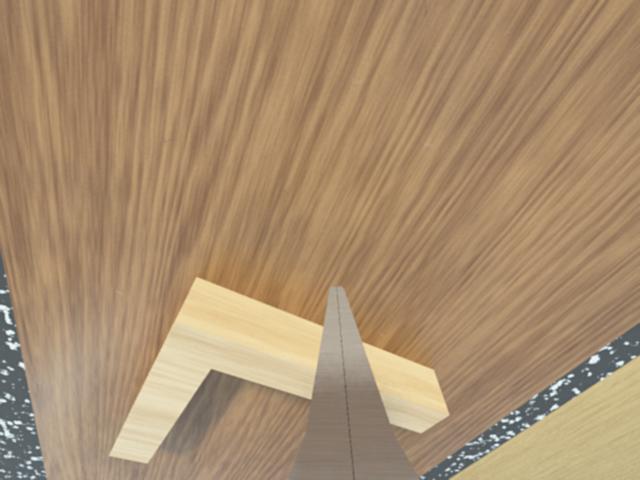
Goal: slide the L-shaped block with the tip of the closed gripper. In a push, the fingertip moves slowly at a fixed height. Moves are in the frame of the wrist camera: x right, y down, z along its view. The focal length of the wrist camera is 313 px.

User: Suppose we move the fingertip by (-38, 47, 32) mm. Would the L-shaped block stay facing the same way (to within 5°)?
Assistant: Yes

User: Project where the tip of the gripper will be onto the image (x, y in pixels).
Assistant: (256, 377)
